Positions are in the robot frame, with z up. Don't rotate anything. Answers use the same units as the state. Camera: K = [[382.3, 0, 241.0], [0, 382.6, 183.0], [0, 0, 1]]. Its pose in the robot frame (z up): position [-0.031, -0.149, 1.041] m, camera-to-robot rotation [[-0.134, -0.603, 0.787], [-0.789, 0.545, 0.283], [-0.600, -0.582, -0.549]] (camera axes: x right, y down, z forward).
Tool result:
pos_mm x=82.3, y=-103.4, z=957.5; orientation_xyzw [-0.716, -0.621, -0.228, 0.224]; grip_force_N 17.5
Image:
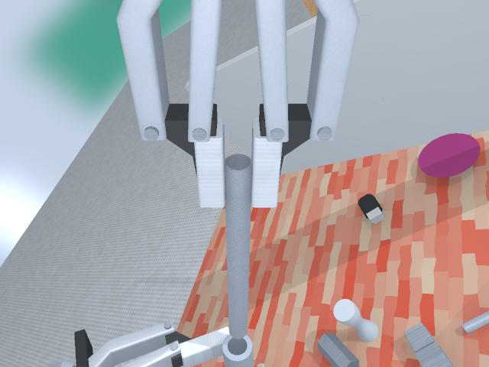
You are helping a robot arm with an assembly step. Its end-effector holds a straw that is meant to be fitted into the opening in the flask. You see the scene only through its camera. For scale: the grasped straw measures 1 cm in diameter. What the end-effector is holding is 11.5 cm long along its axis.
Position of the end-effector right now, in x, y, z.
x=82.3, y=-103.4, z=957.5

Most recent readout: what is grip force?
17.5 N

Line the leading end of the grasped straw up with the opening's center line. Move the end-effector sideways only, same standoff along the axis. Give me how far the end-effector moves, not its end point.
x=-3.6, y=1.1, z=0.8
